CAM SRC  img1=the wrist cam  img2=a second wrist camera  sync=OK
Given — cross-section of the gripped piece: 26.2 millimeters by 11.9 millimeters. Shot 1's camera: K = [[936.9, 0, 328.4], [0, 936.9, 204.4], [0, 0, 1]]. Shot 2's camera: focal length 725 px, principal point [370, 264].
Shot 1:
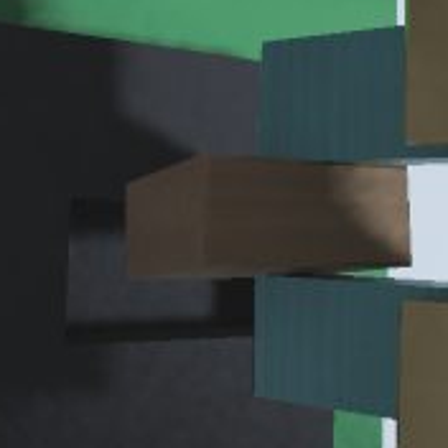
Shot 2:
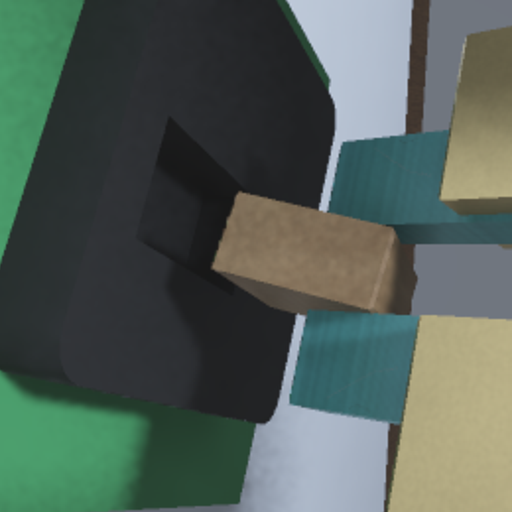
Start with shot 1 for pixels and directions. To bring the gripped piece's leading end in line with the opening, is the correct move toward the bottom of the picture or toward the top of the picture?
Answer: down
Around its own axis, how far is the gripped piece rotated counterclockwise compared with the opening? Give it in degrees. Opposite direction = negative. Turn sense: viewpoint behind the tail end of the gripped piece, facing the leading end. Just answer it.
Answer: +1
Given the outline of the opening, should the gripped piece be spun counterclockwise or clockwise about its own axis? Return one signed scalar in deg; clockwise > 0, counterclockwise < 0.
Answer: +1
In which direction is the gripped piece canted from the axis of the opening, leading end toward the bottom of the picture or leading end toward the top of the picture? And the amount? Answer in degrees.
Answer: 6° down
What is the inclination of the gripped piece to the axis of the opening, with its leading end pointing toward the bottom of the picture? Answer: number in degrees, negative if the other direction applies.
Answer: +6
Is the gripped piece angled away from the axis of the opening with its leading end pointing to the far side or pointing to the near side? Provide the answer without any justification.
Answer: far side
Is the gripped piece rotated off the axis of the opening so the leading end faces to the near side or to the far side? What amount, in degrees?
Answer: 4° to the far side
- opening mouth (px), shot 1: [185, 271]
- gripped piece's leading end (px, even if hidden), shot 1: [221, 233]
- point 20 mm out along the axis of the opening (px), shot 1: [256, 280]
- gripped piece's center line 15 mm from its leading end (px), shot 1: [274, 221]
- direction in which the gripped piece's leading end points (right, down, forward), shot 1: [-0.52, 0.12, 0.85]
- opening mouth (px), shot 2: [204, 215]
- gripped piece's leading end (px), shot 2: [253, 254]
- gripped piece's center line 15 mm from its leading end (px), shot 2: [339, 276]
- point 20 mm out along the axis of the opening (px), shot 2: [316, 227]
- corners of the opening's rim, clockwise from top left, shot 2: [168, 115], [255, 199], [232, 296], [135, 238]
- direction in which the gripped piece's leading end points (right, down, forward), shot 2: [-0.94, -0.23, 0.25]
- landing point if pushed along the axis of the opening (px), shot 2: [196, 247]
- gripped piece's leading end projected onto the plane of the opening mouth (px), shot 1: [186, 231]
